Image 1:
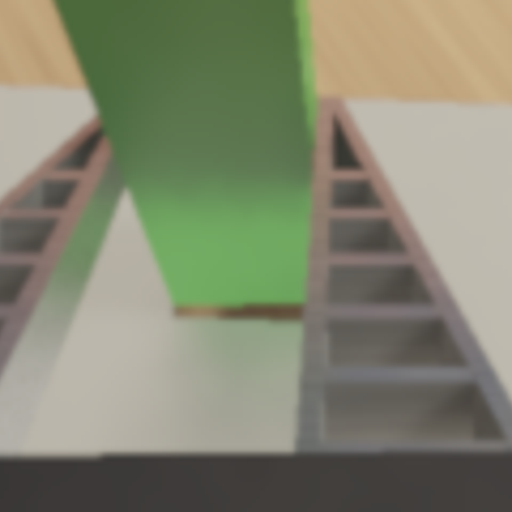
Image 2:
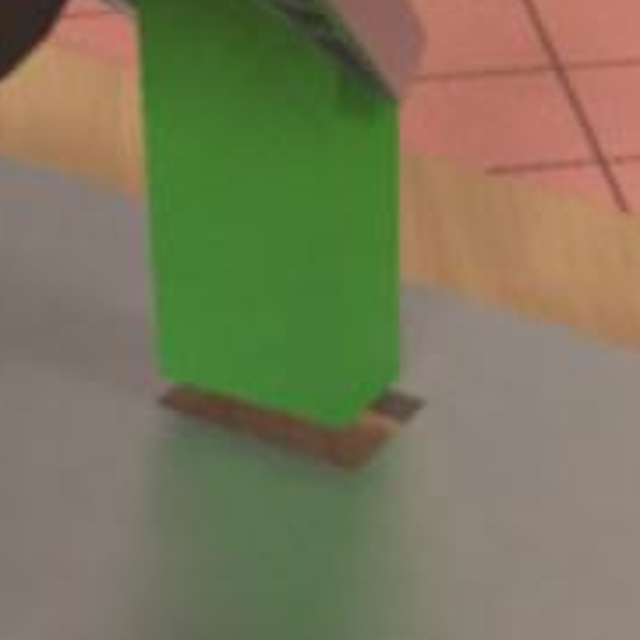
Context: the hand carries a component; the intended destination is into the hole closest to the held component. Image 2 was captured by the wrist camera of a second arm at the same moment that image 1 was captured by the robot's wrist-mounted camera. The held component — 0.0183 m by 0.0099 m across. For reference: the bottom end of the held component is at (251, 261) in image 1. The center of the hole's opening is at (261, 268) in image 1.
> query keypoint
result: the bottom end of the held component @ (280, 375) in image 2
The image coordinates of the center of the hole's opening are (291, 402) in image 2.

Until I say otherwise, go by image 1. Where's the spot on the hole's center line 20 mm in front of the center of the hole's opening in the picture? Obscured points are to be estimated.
(247, 214)
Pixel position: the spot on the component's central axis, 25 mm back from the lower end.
(232, 177)
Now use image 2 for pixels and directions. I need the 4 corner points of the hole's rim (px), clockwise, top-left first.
(152, 403), (233, 337), (429, 401), (354, 472)
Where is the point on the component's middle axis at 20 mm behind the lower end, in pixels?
(273, 170)
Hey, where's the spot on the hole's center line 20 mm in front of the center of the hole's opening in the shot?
(279, 205)
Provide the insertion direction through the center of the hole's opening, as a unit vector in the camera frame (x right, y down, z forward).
[-0.07, 0.81, 0.59]
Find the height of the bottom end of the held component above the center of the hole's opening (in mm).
2.5 mm
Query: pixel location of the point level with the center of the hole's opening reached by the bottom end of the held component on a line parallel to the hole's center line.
(282, 399)
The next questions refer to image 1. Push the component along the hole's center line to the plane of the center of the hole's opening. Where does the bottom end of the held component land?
(253, 268)
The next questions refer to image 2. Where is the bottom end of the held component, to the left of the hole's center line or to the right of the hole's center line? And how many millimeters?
left, 0.8 mm
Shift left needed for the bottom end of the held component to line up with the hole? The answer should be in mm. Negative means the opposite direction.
-0.8
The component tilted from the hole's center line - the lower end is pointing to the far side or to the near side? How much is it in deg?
near side, 2.6°
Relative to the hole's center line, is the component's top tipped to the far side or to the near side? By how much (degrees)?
far side, 2.6°
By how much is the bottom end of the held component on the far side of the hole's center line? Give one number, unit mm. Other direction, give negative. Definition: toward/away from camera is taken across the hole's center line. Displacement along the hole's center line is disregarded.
0.6
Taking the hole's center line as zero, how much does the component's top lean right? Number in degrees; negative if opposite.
1.6
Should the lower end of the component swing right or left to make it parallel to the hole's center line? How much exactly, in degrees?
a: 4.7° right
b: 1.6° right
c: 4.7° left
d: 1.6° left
b
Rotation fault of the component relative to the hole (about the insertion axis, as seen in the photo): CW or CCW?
CCW
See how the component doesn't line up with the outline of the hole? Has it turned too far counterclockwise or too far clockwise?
counterclockwise
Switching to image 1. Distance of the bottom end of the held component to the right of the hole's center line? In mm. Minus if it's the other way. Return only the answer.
-0.9
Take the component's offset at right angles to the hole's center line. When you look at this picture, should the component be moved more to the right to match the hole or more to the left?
right
